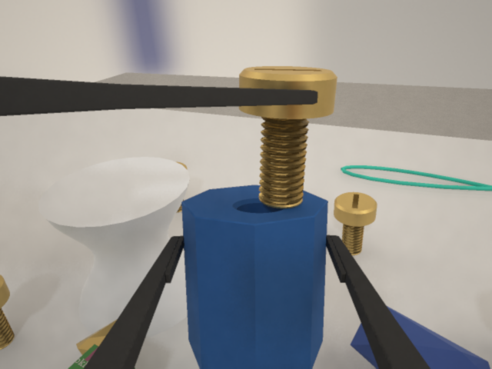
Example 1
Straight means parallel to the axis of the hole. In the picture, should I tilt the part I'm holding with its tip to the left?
No
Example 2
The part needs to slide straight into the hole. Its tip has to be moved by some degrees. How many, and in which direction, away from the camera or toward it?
9.5 degrees, toward the camera.
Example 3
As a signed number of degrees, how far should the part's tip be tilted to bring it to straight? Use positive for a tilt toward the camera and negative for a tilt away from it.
+9.5°
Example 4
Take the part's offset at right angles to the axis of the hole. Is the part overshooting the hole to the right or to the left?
right
